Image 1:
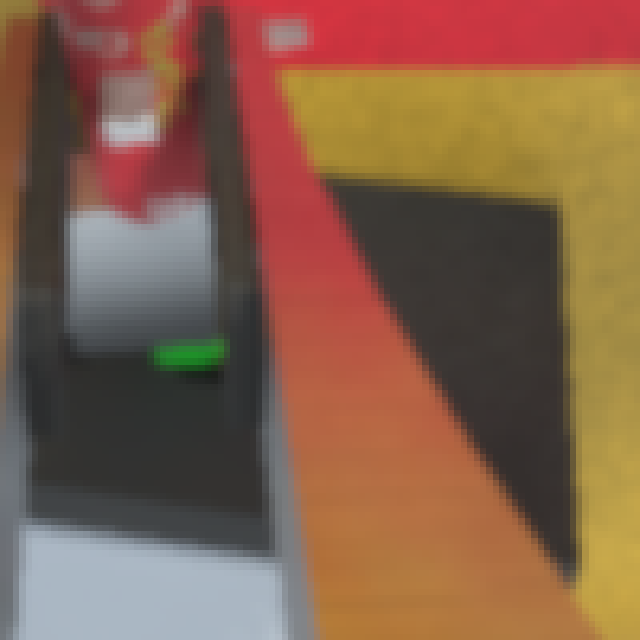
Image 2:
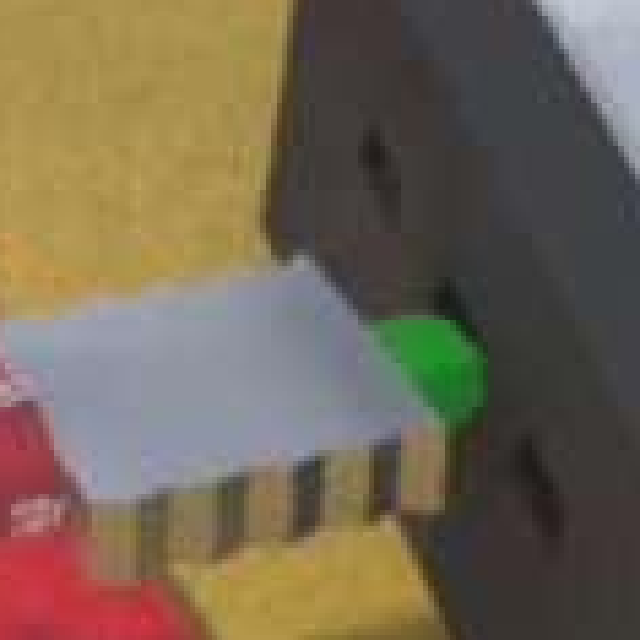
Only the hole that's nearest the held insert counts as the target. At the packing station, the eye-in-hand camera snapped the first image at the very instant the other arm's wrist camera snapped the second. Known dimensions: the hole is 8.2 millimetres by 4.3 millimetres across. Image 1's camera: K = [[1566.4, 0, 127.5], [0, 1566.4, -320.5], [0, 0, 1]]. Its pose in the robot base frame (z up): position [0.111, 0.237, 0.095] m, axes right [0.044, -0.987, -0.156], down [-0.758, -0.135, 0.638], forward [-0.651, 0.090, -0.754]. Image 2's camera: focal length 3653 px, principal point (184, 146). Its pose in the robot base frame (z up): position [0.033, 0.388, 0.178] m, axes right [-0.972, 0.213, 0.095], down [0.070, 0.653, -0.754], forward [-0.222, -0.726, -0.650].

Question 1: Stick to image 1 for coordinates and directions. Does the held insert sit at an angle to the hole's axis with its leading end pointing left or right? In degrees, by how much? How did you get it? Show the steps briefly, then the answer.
Leading end at (188, 349)
50 mm back along its center line: (122, 10)
If it were straight, that would be at (181, 15)
The difference has a component of 59.6 px left
At about 13.49 px/mm, that's 59.6 / 13.49 = 4.4 mm
Its rear end leans asin(4.4 / 50) = 5° that way, so its leading end points right
=> right, 5°

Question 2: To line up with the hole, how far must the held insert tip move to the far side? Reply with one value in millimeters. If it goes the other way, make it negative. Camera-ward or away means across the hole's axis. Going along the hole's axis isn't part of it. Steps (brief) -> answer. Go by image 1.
Image 1: leading end at (188, 349), hole at (212, 360)
Image 2: leading end at (462, 358), hole at (457, 325)
Let g be the gap along the axis, d the offset away from image 1's camera, and s the offset to the right in image 1
s ≈ -2.2 mm
In image 1 it looks 0.9 mm out along the axis: 0.45 g + 0.89 d + 0.01 s = 0.9
In image 2 it looks 0.0 mm out along the axis: 0.94 g + 0.21 d + 0.27 s = 0.0
Solving: g = 0.5 mm, d = 0.8 mm
=> -0.8

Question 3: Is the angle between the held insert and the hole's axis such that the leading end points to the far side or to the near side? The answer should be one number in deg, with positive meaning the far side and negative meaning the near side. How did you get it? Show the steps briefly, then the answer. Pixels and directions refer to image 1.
If it were straight, the held insert would be seen about 27° from end-on
It's seen about 28° from end-on
Its rear end leans 28 - 27 = 1° to the far side, so its leading end points to the near side
=> -1

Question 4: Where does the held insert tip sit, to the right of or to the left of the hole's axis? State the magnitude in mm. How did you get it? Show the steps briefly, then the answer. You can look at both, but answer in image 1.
Leading end at (188, 349), hole at (212, 360)
Gap along the axis ≈ 0.4 mm
Pushed straight in, it lands at (188, 351)
Its miss has a component of 23.3 px left
Scale that way ≈ 10.62 px/mm
Offset = 23.3 / 10.62 = 2.2 mm
=> left, 2.2 mm

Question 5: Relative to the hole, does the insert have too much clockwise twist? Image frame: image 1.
No.

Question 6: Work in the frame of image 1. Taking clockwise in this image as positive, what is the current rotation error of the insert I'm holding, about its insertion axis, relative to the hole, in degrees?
-10°
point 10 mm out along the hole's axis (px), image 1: (212, 305)
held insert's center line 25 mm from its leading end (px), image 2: (86, 442)
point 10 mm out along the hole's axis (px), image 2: (306, 347)
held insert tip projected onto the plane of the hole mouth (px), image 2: (468, 357)

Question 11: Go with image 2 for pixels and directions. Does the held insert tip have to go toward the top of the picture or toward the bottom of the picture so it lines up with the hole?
up

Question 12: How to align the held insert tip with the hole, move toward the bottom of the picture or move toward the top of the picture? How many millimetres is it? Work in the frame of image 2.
up, 2.0 mm
